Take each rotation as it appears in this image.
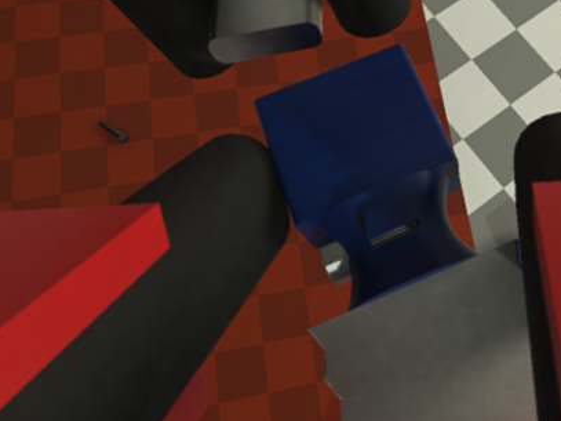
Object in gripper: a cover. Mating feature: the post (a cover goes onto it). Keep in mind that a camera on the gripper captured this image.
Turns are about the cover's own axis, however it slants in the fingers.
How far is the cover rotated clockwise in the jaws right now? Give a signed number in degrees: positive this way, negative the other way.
4
